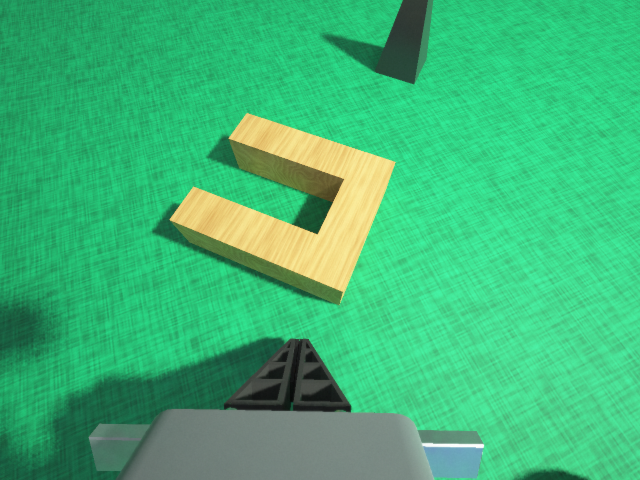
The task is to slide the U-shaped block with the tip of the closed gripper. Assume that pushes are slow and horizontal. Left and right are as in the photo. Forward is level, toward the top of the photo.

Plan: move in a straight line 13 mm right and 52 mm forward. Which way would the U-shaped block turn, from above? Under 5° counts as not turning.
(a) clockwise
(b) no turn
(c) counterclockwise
c

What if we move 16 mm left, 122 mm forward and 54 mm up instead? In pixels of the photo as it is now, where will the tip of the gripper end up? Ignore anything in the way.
(270, 88)

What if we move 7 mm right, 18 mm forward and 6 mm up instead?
(314, 309)

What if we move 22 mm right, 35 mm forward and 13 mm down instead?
(338, 288)

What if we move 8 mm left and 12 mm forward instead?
(284, 324)
